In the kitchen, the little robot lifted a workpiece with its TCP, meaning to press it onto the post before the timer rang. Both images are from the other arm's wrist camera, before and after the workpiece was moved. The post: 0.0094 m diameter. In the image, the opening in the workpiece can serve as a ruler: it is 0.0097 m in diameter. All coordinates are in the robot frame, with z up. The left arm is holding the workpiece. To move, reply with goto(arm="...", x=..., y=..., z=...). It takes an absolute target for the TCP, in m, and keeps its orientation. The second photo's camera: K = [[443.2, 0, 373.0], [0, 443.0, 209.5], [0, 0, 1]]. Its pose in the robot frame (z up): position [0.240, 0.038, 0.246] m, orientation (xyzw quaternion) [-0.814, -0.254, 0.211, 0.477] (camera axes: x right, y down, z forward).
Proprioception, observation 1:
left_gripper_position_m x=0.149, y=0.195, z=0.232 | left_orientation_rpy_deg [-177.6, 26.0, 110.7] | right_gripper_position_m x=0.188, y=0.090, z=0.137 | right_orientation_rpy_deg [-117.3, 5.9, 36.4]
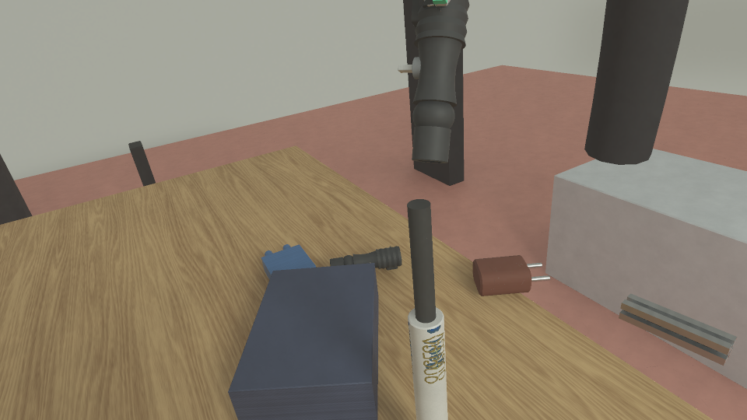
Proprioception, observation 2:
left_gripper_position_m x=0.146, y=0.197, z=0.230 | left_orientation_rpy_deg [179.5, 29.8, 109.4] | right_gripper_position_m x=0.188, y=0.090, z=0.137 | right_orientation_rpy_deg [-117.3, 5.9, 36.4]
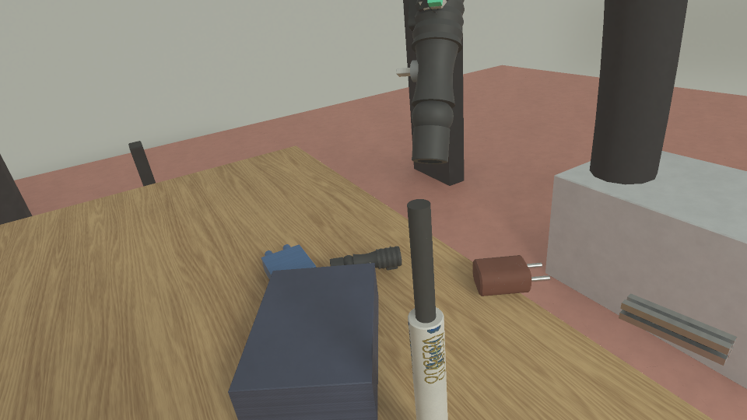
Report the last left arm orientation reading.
[179.5, 29.8, 109.4]
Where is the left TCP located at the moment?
x=0.146, y=0.197, z=0.230
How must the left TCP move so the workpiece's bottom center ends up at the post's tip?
goto(arm="left", x=0.142, y=0.193, z=0.212)
